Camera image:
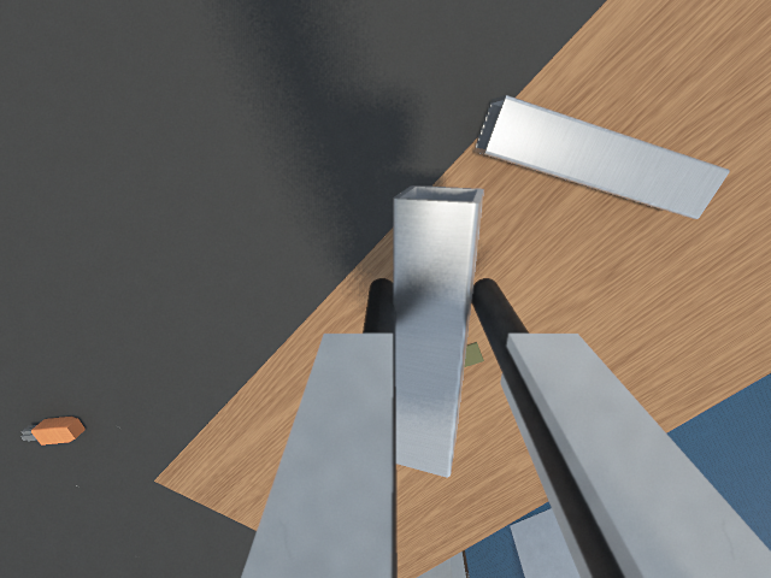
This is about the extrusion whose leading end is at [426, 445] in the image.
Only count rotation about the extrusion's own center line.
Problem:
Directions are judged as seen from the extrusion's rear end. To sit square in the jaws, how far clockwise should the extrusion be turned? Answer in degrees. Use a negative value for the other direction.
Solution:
-17
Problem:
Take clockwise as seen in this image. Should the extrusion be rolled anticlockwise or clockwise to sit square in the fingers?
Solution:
anticlockwise
